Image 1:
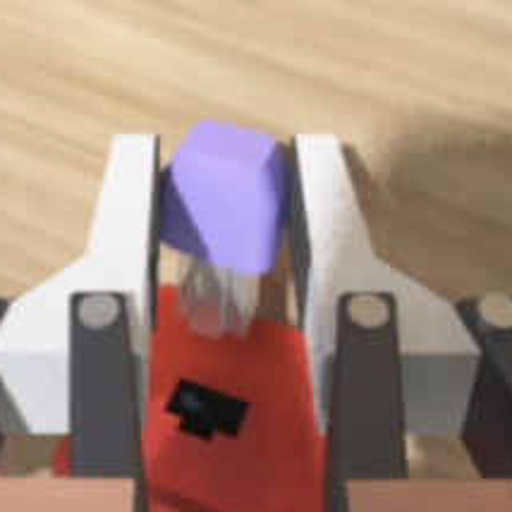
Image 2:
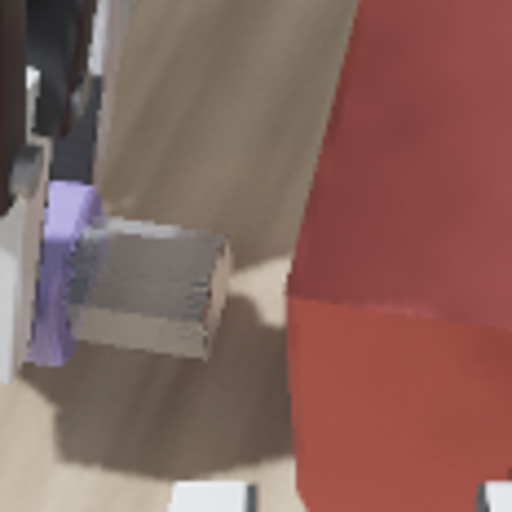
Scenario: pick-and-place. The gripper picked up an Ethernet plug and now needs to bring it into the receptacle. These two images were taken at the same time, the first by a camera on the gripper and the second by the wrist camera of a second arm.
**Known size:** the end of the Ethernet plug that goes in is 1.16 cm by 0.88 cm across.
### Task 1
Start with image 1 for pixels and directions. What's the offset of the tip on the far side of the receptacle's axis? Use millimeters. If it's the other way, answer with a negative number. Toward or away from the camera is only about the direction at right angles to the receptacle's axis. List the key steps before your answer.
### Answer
Image 1: tip at [215, 311], receptacle at [206, 406]
Image 2: tip at [218, 297], receptacle at [323, 245]
Let g be the gap along the axis, d the offset away from image 1's camera, and s the offset to the right in image 1
s ≈ 0.2 mm
In image 1 it looks 13.8 mm out along the axis: 0.65 g + 0.76 d = 13.8
In image 2 it looks 10.2 mm out along the axis: 0.99 g - 0.08 d - 0.11 s = 10.2
Solving: g = 11.0 mm, d = 8.7 mm
Answer: 8.7
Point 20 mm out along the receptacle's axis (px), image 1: [214, 310]
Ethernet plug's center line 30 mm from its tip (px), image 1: [228, 158]
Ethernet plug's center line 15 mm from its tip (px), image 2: [82, 276]
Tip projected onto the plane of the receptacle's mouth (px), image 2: [320, 312]
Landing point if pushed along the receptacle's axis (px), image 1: [211, 362]
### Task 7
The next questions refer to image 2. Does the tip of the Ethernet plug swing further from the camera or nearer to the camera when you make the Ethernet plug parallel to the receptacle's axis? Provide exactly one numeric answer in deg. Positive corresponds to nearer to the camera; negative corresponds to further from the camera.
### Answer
0
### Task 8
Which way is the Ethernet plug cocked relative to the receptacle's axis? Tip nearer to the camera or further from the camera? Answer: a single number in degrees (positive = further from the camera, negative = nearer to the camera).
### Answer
0
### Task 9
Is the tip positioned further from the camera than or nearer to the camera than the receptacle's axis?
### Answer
Further
